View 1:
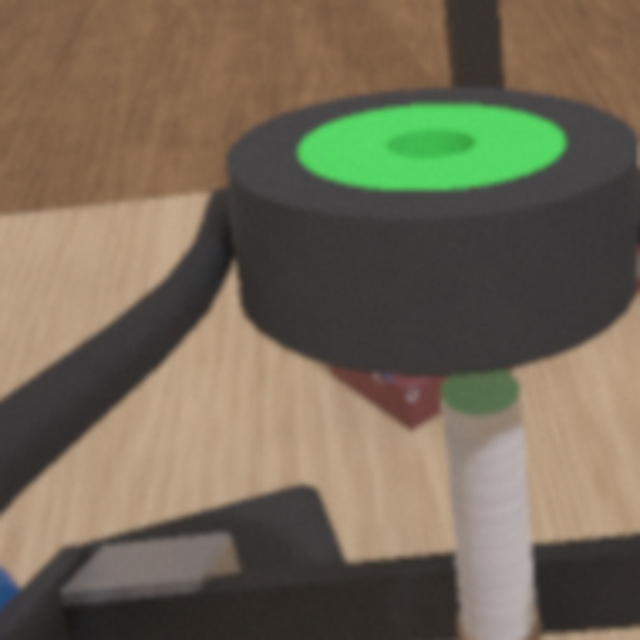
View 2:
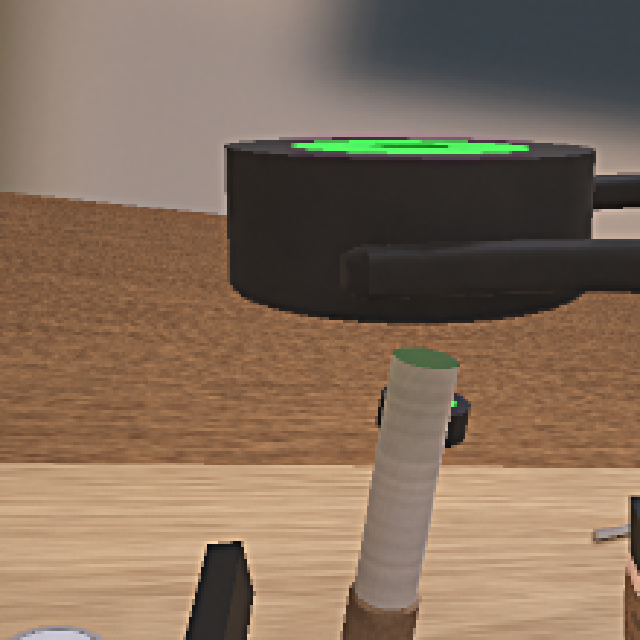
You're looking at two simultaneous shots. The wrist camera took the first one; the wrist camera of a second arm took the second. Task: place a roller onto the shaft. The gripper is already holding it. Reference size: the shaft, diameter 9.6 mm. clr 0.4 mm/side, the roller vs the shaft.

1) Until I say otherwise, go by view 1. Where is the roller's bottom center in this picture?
[436, 285]
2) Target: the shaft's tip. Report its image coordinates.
[480, 390]
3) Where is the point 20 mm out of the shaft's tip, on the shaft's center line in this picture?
[469, 247]
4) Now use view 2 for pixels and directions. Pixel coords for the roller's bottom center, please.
[409, 281]
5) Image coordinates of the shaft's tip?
[425, 357]
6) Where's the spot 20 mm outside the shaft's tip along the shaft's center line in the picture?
[449, 220]
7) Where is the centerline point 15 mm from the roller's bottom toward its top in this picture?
[410, 168]
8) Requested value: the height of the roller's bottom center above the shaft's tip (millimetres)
11.7 mm
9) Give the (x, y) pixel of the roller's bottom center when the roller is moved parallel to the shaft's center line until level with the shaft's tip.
[395, 364]
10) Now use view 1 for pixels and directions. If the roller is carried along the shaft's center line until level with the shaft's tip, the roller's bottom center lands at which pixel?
[444, 365]
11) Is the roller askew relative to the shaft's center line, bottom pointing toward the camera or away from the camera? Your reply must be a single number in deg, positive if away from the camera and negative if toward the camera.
-8
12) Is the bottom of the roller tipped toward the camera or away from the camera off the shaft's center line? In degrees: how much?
Toward, 8°
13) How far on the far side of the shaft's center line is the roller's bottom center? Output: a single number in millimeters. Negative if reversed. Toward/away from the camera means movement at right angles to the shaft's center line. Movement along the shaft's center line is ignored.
5.6
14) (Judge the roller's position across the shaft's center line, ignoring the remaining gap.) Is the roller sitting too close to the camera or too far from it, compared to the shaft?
Too far
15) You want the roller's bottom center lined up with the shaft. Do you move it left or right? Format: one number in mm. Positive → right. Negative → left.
4.2
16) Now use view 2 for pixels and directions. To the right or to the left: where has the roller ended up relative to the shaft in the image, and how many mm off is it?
To the left, 4.0 mm
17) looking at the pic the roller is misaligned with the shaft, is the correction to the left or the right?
to the right
